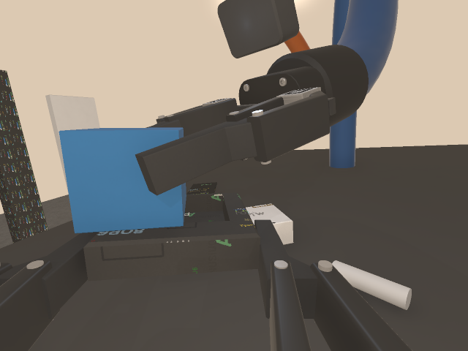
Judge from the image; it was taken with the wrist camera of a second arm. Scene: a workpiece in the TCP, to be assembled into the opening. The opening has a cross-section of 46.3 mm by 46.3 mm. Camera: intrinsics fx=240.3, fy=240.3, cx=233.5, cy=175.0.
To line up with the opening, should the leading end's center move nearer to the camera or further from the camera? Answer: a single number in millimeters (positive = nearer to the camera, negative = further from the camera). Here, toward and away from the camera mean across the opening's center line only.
-4.2
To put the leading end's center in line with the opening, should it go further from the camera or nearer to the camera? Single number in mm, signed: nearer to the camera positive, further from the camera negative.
-4.2
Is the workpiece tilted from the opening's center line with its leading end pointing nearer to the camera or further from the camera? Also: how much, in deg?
1° further
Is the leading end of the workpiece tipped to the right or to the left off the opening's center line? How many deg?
0°
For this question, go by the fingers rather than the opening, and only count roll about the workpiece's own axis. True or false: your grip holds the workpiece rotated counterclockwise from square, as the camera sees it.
False
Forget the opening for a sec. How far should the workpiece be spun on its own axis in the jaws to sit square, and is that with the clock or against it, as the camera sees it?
30 degrees against the clock
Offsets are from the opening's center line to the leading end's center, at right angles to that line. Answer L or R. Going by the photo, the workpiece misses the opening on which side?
L
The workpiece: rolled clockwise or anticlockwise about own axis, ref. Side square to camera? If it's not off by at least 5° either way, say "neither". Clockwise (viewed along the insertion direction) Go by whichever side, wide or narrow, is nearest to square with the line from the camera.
Clockwise
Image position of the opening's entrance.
(184, 206)
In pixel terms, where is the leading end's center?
(141, 211)
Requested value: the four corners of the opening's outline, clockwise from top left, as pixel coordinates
(151, 196), (222, 194), (229, 220), (129, 225)
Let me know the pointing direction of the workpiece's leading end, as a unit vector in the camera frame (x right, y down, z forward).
[0.00, 0.98, 0.22]
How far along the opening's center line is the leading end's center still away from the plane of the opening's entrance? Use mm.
1.1 mm
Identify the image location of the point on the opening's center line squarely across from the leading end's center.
(184, 205)
